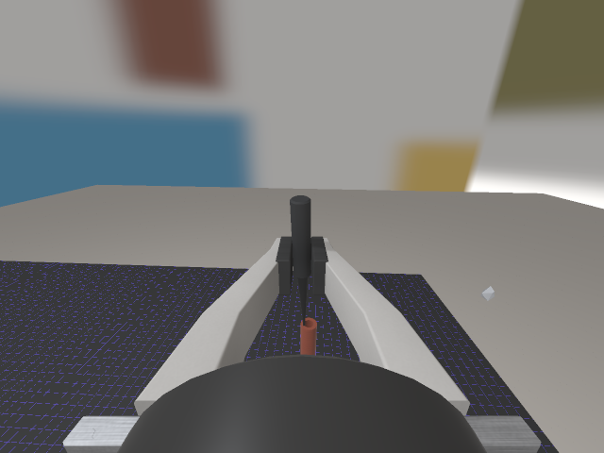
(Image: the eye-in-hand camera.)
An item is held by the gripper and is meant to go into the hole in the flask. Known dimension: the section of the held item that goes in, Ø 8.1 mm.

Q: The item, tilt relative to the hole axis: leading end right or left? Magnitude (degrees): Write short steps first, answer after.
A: Leading end at (304, 325)
50 mm back along its center line: (302, 277)
If it were straight, that would be at (304, 272)
The difference has a component of 2.1 px left
At about 1.39 px/mm, that's 2.1 / 1.39 = 1.5 mm
Its top leans asin(1.5 / 50) = 2° that way, so its leading end points right
So: 2 deg right

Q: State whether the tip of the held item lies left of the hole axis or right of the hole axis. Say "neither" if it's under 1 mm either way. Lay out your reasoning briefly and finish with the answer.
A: Leading end at (304, 325), hole at (308, 323)
Gap along the axis ≈ 9.7 mm
Pushed straight in, it lands at (303, 334)
Its miss has a component of 4.7 px left
Scale that way ≈ 1.18 px/mm
Offset = 4.7 / 1.18 = 4.0 mm
So: left

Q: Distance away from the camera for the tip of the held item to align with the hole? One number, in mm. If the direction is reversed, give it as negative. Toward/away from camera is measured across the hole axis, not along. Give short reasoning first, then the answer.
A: Leading end at (304, 325), hole at (308, 323)
Gap along the axis ≈ 9.7 mm
Pushed straight in, it lands at (303, 334)
Its miss has a component of 10.6 px toward the camera
Scale that way ≈ 0.91 px/mm
Offset = 10.6 / 0.91 = 11.6 mm
So: 11.6

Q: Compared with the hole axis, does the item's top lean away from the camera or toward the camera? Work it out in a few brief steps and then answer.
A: If it were straight, the item would be seen about 45° from end-on
It's seen about 38° from end-on
Its top leans 45 - 38 = 7° toward the camera, so its leading end points away from the camera
So: toward

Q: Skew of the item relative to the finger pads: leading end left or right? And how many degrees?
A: 1 deg right
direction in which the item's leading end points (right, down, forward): [0.02, 0.87, 0.49]
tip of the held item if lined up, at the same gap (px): (309, 314)
